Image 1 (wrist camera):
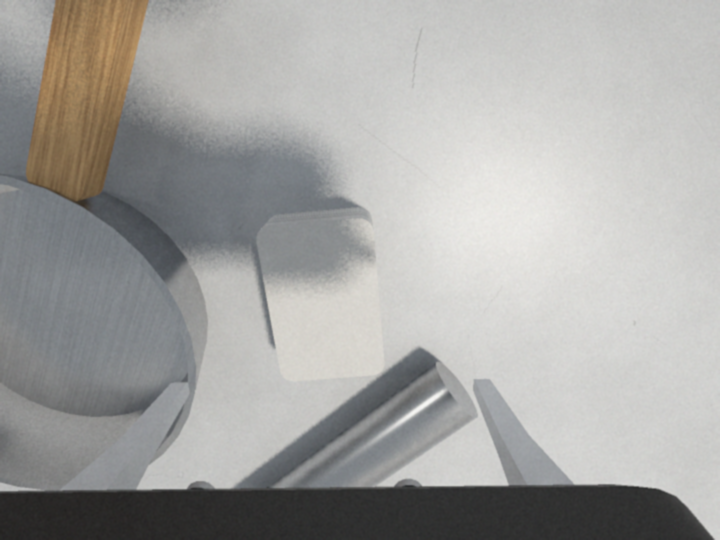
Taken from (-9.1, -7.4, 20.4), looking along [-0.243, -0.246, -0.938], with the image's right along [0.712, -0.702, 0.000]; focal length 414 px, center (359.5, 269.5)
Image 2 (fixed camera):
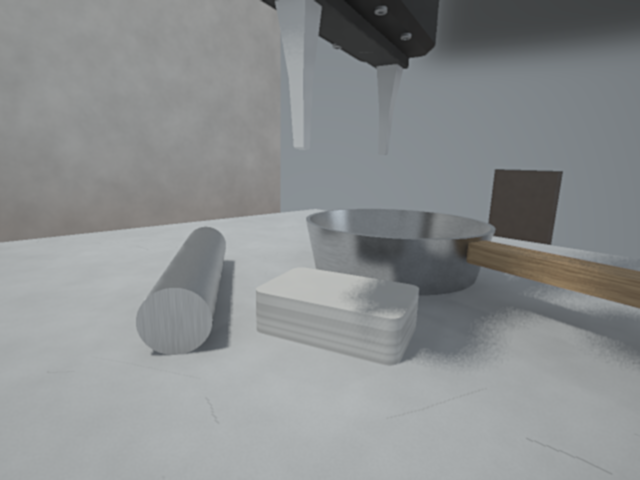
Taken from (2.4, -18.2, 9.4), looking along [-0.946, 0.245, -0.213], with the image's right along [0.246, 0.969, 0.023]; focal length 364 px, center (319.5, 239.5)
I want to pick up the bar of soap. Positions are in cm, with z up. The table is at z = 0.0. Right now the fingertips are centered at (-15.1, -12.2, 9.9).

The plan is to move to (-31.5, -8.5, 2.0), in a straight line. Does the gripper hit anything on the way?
Yes.

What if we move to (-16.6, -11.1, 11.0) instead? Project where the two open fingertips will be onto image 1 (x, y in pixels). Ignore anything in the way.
(108, 423) and (417, 419)

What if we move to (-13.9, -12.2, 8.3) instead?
(228, 337) and (488, 334)
